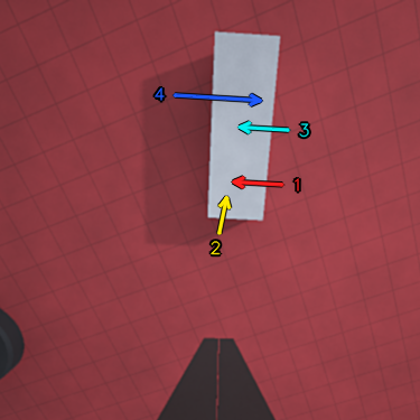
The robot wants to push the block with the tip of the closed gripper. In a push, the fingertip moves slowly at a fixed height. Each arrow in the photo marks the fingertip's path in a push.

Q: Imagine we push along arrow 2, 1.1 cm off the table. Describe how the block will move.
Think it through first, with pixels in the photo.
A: The push goes from (219, 233) to (226, 198).
In the photo, it goes mostly up.
The center of mass is at (239, 137).
The push's line passes through the center of mass.
Pushing up, through the center of mass, slides it with almost no turn.
Answer: It slides along with almost no turn.
